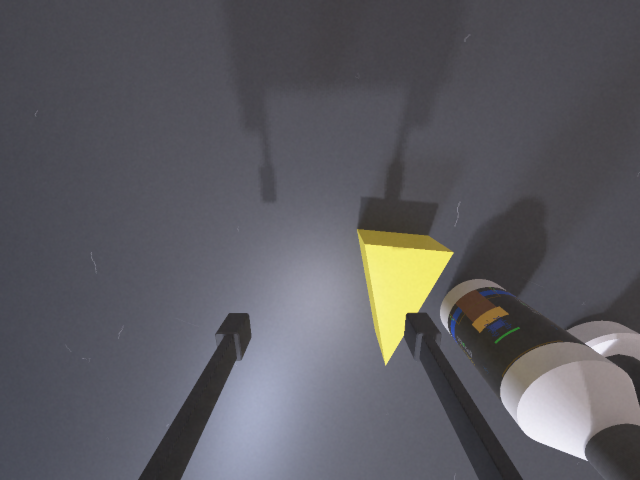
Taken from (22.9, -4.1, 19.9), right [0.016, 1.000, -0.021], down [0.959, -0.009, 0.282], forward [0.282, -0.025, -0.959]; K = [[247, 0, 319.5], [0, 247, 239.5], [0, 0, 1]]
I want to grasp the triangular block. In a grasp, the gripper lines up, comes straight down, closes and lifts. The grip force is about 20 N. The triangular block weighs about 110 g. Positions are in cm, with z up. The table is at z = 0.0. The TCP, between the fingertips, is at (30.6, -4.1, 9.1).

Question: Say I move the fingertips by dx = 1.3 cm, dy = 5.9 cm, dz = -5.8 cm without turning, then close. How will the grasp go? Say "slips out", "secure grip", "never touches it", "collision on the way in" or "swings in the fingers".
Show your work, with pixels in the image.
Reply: Open fingertips: (353, 292) and (459, 291)
Their height above the table: 3.3 cm
Way in: clear.
The fingers overlap it by 0.9 cm from their tips.
Width at the pads: 4.0 cm
Once gripped, the pads press on it about 15° from head-on.
Weight: about 110 g
Center of mass: (392, 278), 0.5 cm horizontally from the middle of where it's gripped
The pads can hold that.
Answer: secure grip

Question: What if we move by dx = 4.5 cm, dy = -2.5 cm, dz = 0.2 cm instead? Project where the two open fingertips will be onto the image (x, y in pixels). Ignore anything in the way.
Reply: (211, 398) and (352, 399)

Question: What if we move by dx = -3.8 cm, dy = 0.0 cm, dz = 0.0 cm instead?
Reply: (243, 255) and (411, 254)

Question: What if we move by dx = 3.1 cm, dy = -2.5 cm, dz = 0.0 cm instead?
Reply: (210, 373) and (352, 374)

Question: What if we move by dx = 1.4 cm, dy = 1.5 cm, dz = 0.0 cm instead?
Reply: (282, 348) and (432, 348)
